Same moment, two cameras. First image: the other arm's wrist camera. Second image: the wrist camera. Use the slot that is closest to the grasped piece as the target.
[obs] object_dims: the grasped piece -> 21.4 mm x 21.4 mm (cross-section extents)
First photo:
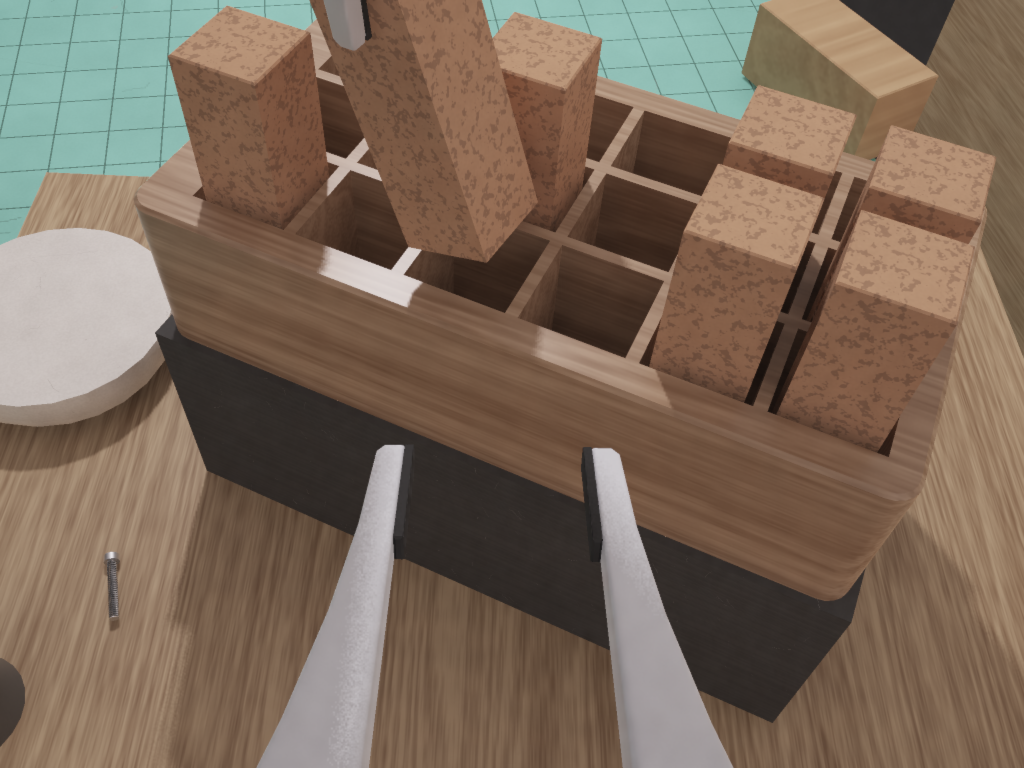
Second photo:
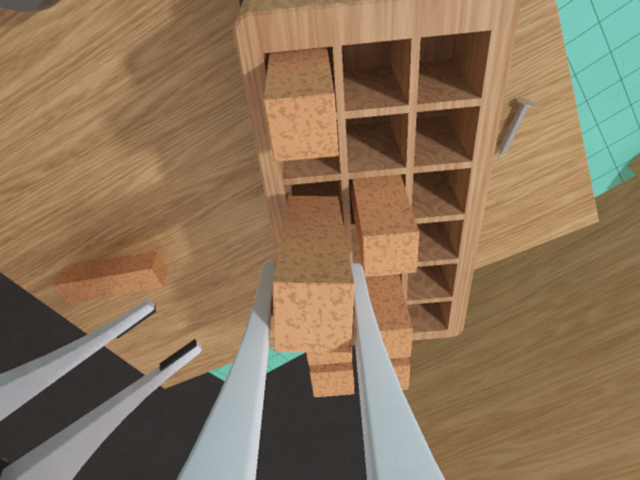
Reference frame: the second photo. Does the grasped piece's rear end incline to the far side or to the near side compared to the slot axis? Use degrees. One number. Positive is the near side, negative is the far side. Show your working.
If it were straight, the grasped piece would be seen about 37° from end-on
It's seen about 19° from end-on
Its rear end leans 37 - 19 = 18° to the near side, so its tip points to the far side
=> +18
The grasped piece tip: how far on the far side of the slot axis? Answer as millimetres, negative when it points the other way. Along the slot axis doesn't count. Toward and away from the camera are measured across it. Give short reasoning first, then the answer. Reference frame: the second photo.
The second photo: tip at (312, 219), slot at (315, 205)
The first photo: tip at (473, 226), slot at (478, 257)
Let g be the gap along the axis, d the offset away from the second photo's camera, and s the offset to the right in the second photo
s ≈ -1.5 mm
In the second photo it looks 5.8 mm out along the axis: 0.58 g + 0.81 d = 5.8
In the first photo it looks 6.8 mm out along the axis: 0.7 g - 0.33 d + 0.63 s = 6.8
Solving: g = 10.8 mm, d = -0.6 mm
=> -0.6
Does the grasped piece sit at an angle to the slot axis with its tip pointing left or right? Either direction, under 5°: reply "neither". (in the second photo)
neither
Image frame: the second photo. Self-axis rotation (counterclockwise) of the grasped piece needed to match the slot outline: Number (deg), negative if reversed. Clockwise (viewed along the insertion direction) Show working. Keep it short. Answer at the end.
Across its tip, its midline runs from (289, 219) to (335, 219)
Matched to the slot, that would run from (289, 221) to (335, 217)
So it's rolled about 7° clockwise
=> +7
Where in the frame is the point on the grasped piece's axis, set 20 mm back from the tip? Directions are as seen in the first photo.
(447, 149)
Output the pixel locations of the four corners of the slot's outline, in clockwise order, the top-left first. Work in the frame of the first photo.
(453, 206), (550, 240), (504, 313), (403, 274)
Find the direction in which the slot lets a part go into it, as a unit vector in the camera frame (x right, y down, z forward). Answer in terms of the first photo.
[-0.05, 0.60, 0.80]
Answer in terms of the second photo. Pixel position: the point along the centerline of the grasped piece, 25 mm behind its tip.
(312, 240)
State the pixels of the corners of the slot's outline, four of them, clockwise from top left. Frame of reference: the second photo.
(283, 185), (341, 179), (344, 225), (291, 230)
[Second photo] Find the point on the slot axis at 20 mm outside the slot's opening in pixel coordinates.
(316, 233)
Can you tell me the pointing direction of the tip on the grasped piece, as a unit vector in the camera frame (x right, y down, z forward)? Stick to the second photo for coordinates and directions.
[-0.01, -0.36, 0.93]
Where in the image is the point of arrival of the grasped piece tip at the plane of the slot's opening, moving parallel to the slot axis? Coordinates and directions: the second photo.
(311, 205)
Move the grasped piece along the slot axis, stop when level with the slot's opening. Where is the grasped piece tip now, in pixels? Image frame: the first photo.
(473, 260)
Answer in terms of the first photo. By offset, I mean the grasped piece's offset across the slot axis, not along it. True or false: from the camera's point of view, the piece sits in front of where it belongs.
True
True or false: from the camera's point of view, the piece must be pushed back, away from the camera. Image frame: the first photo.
True
